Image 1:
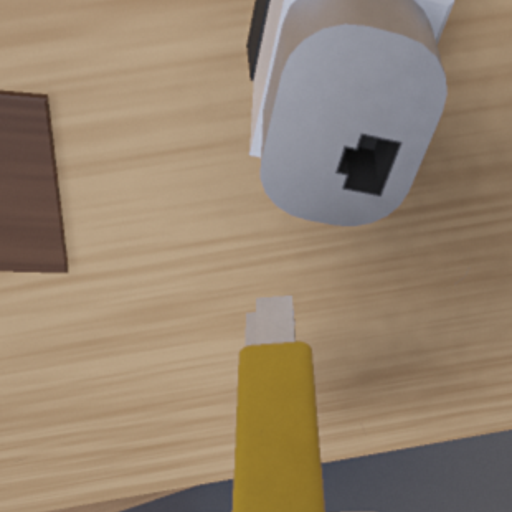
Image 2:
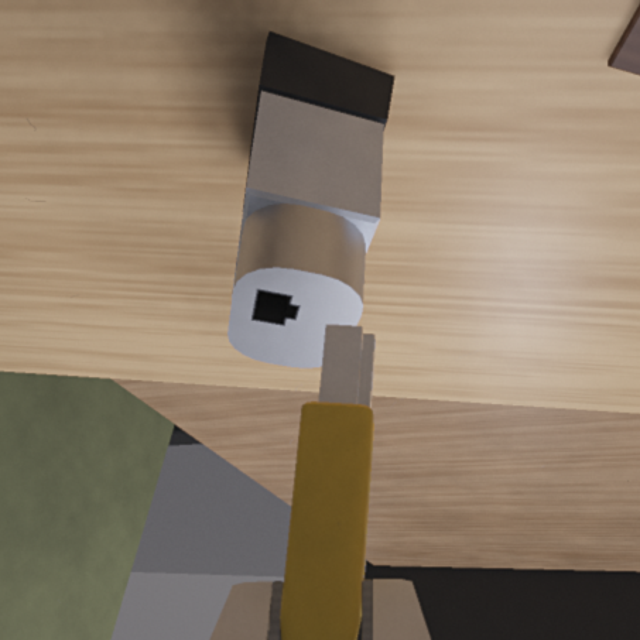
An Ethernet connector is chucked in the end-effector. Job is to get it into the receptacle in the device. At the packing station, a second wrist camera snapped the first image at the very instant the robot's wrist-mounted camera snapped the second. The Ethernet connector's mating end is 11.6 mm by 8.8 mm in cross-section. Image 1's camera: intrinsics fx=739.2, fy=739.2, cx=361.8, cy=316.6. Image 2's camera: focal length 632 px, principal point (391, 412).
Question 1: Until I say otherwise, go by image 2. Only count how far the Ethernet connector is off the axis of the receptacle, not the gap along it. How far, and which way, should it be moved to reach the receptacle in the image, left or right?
16 mm left
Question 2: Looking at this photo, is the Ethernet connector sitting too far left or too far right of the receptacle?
It's sitting too far right.
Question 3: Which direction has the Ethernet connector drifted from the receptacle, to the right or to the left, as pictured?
It has drifted to the right.
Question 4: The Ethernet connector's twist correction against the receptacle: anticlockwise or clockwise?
The twist correction is clockwise.
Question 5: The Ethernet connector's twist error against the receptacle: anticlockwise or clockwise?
The twist error is anticlockwise.
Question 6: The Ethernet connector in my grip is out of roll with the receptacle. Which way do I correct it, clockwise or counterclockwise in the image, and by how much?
Clockwise, by 16°.
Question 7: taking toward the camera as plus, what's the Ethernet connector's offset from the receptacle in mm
+23 mm
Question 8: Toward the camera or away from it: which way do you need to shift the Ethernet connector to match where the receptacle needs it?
Away
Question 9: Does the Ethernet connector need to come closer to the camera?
No.
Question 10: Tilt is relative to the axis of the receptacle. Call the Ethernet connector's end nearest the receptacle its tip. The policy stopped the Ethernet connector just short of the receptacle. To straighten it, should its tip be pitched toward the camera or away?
Its tip should be pitched away from the camera.
